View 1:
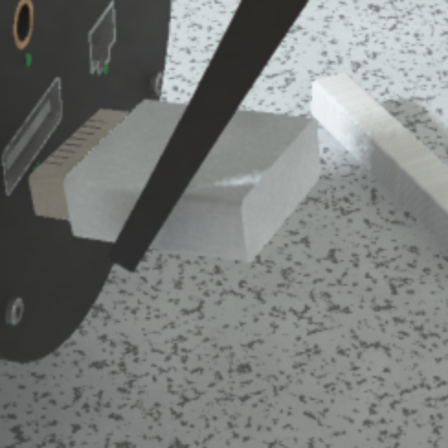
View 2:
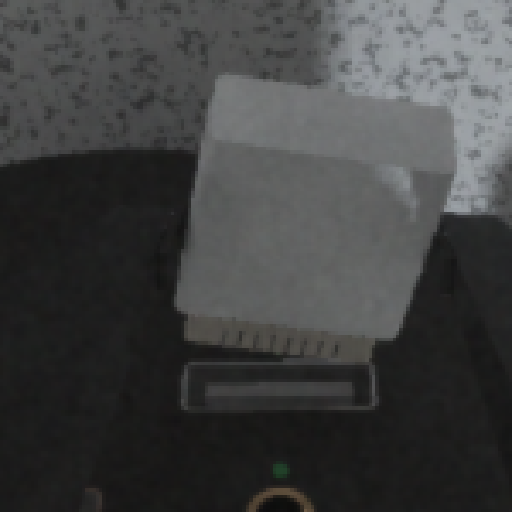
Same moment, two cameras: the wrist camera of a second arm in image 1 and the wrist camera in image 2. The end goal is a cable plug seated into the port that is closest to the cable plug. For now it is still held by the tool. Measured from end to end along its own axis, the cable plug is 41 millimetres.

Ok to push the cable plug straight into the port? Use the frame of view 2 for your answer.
Not yet. Swing the cable plug's tail end 9.3 degrees left and 7.9 degrees to the far side, pivoting on its tip. Roll it 2.1 degrees counterclockwise, as seen from its tail end. Move the cable plug 4 mm to the near side. Then guide it straight in.

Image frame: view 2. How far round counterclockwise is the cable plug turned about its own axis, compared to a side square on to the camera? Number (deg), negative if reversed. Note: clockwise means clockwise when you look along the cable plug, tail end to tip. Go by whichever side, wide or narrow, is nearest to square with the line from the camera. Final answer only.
+10.0

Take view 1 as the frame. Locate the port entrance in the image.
[33, 134]

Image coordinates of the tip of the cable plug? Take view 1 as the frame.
[68, 160]

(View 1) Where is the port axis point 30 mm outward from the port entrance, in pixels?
[199, 159]

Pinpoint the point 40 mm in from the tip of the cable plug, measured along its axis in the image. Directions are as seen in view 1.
[279, 187]

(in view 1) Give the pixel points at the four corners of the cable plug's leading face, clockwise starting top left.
[26, 176], [101, 107], [107, 146], [34, 216]

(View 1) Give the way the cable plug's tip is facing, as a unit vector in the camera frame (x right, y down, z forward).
[-0.85, -0.16, 0.49]

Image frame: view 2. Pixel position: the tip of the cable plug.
[278, 330]

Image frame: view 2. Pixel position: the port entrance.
[279, 385]

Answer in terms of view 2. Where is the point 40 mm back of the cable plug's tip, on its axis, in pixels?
[334, 126]

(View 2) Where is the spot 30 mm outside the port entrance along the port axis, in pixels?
[280, 219]

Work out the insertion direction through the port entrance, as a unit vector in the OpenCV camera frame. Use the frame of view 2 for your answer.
[-0.03, 0.83, 0.56]

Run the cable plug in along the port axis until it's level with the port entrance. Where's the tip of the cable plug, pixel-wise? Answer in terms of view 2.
[278, 362]

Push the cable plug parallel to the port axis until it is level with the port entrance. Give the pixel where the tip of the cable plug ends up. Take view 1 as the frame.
[35, 155]
